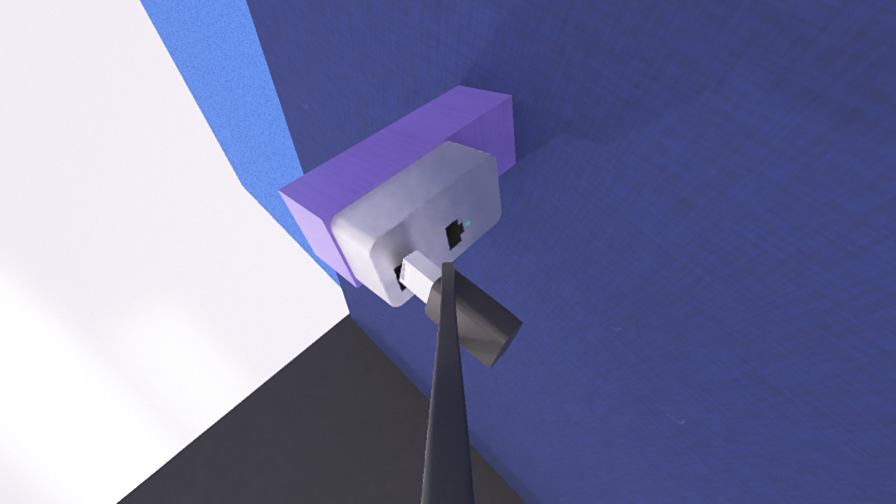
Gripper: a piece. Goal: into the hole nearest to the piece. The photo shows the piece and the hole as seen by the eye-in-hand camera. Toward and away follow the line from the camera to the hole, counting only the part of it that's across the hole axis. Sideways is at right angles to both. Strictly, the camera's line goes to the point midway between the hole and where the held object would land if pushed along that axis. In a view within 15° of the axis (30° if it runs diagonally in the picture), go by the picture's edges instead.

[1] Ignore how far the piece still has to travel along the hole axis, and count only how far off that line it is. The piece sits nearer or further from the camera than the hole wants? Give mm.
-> Nearer, 4.1 mm.
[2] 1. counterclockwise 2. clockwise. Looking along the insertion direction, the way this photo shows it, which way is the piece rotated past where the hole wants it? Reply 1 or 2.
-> 2
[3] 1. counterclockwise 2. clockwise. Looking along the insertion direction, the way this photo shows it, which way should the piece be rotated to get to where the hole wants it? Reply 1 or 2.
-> 1
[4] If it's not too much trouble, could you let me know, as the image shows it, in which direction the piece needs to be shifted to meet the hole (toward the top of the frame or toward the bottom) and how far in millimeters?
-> Toward the bottom of the frame, 3.4 mm
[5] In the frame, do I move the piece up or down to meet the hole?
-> down
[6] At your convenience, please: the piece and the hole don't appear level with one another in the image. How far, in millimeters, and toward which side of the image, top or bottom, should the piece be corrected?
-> Toward the bottom, 3.4 mm
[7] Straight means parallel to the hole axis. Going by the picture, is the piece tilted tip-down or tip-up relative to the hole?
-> tip-up
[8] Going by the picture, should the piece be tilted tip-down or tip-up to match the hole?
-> tip-down
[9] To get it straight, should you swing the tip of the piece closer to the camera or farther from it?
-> farther
